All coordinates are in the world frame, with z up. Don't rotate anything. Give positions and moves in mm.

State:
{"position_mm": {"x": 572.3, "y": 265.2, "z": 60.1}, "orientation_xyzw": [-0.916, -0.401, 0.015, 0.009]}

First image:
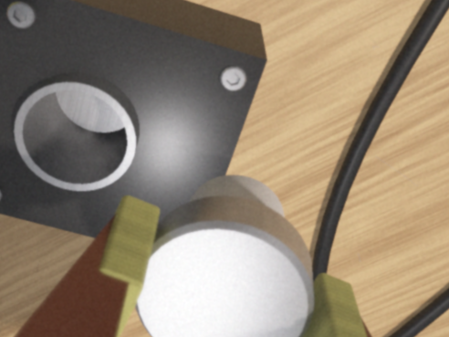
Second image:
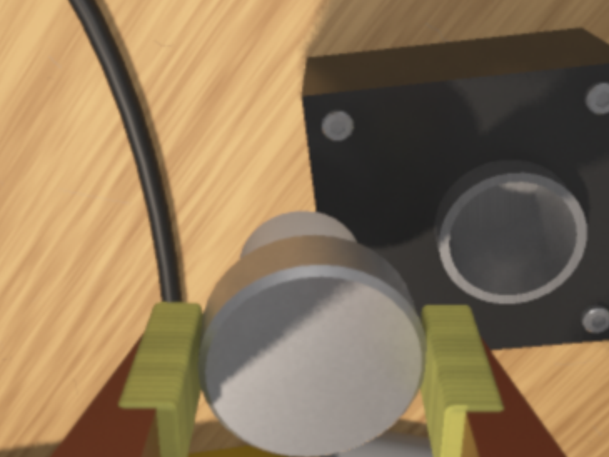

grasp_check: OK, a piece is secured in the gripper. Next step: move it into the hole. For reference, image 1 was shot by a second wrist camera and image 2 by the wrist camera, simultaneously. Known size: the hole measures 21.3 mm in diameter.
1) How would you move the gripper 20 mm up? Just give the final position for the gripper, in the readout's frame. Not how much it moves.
{"x": 572.3, "y": 265.2, "z": 80.1}
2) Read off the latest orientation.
[-0.916, -0.401, 0.015, 0.009]
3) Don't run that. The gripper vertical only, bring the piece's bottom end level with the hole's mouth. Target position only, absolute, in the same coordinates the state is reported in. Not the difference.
{"x": 572.3, "y": 265.2, "z": 51.8}
